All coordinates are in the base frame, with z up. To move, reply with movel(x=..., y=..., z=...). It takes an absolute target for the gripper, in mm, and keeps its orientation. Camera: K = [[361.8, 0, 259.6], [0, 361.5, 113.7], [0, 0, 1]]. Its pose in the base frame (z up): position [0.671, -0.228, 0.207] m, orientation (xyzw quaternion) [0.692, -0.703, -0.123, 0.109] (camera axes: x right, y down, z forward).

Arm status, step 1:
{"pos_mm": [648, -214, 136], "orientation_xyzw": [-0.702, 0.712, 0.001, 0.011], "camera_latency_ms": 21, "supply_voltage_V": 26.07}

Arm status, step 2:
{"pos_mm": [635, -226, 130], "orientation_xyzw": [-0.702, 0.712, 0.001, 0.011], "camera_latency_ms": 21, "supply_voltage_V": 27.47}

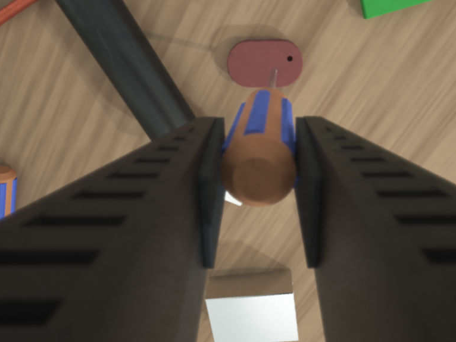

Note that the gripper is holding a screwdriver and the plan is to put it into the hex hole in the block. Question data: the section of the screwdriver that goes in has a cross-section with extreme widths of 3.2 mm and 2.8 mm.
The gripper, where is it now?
[635, -226, 130]

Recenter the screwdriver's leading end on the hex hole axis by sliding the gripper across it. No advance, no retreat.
movel(x=638, y=-235, z=130)

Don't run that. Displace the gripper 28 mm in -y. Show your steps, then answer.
Now at [635, -226, 130]
Move by [0, -28, 0]
x: 635 + 0 = 635
y: -226 - 28 = -254
z: 130 + 0 = 130
Answer: movel(x=635, y=-254, z=130)
